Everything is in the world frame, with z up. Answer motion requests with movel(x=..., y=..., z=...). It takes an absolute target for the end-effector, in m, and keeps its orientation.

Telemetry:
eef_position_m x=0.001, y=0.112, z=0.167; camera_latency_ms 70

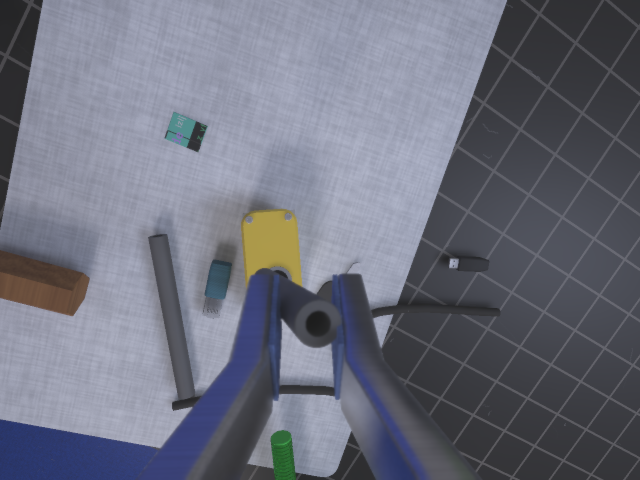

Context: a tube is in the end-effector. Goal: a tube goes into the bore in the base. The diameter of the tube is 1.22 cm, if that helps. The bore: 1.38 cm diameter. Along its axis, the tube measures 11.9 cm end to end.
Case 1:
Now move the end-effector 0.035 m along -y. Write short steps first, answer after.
Now at x=0.001, y=0.112, z=0.167
Move by x=0.000, y=-0.035, z=0.000
x: 0.001 + 0.000 = 0.001
y: 0.112 - 0.035 = 0.077
z: 0.167 + 0.000 = 0.167
Answer: movel(x=0.001, y=0.077, z=0.167)
